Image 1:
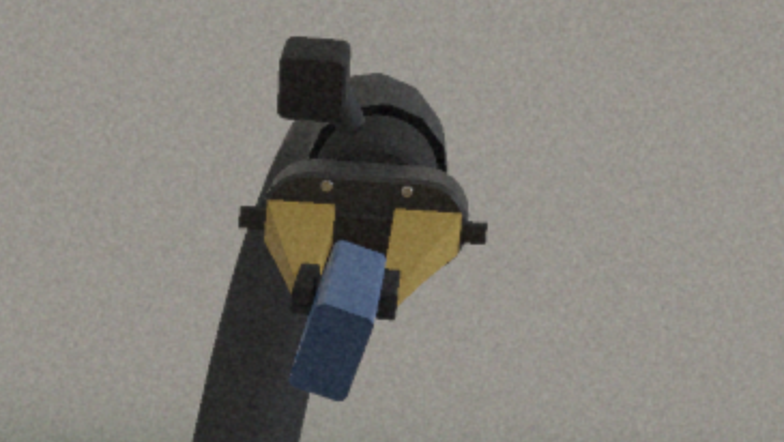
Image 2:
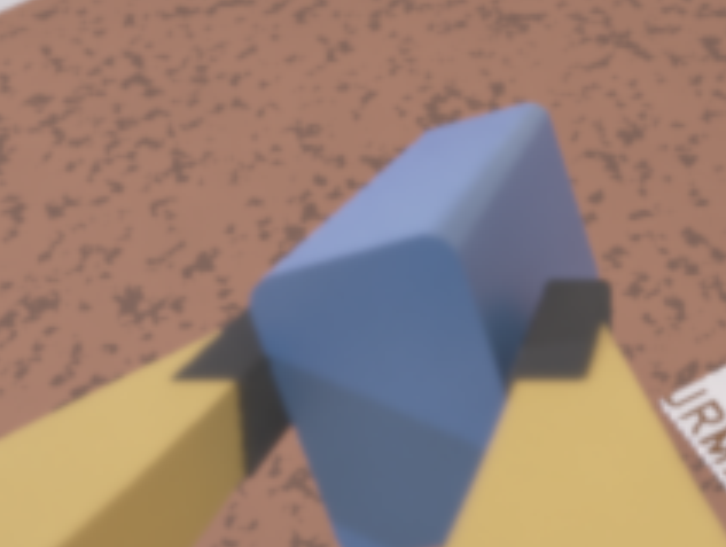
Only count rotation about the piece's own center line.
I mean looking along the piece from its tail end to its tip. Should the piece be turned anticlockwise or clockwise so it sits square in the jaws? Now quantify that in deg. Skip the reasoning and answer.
16° clockwise
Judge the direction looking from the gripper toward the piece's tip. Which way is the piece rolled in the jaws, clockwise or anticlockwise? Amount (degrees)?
16° anticlockwise
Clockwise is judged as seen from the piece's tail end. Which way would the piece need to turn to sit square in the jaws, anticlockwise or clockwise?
clockwise
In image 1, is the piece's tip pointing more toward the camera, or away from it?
toward
